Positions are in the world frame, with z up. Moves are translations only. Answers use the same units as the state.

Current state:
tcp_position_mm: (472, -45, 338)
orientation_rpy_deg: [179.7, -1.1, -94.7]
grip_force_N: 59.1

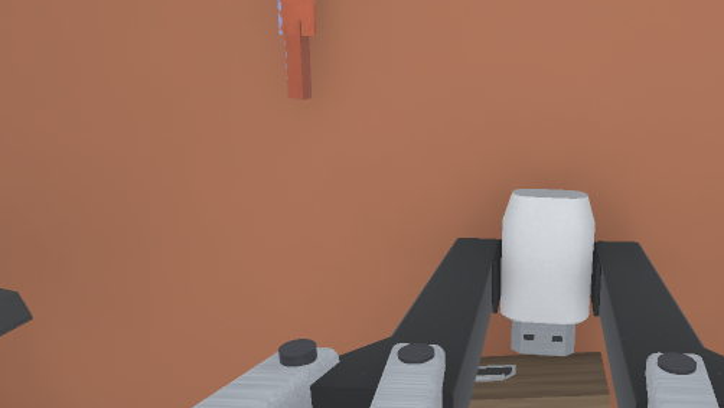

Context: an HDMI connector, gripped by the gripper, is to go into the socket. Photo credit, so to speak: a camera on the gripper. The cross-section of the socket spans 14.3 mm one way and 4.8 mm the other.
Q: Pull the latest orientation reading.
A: [179.7, -1.1, -94.7]
